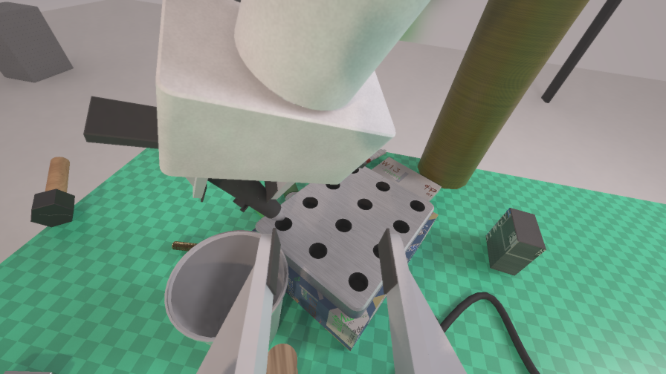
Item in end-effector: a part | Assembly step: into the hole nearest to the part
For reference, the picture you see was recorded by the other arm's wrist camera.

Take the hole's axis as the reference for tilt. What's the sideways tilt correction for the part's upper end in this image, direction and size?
Right, 32.3°

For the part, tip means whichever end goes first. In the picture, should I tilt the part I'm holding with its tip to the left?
Yes

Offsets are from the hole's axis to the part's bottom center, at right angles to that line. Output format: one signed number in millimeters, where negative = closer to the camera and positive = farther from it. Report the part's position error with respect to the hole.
3.0
